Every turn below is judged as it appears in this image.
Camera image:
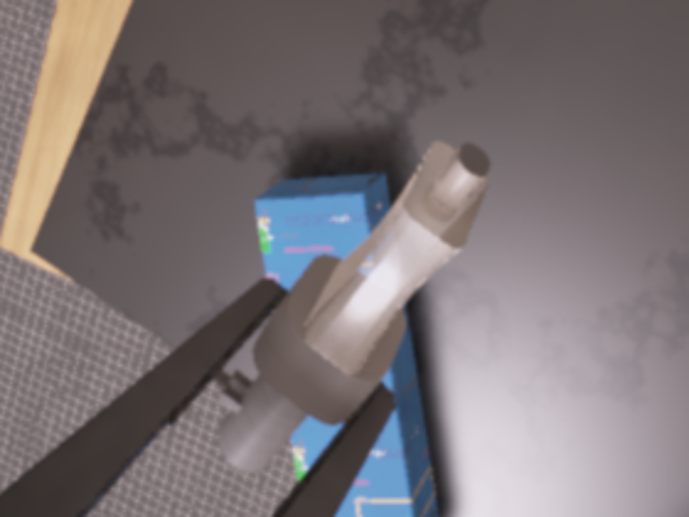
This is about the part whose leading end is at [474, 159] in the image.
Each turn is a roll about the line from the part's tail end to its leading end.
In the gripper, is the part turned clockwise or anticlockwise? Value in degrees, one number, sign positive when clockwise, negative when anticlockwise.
-9
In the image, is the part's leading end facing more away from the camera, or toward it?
toward
